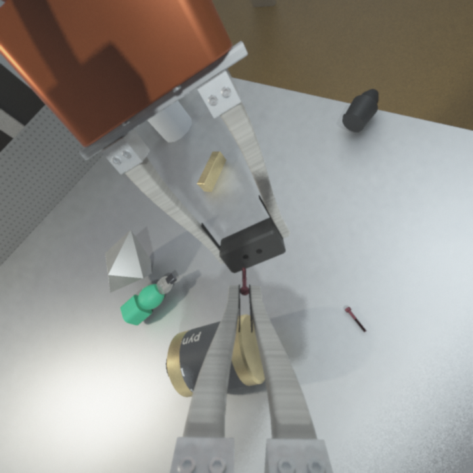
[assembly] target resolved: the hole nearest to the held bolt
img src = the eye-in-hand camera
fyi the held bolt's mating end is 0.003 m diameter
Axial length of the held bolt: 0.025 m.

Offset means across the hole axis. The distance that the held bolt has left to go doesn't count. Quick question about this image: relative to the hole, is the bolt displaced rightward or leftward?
It's displaced leftward.

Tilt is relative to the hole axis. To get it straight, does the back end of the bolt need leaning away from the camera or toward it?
Away from the camera

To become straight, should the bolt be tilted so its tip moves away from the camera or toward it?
It should be tilted so its tip moves toward the camera.
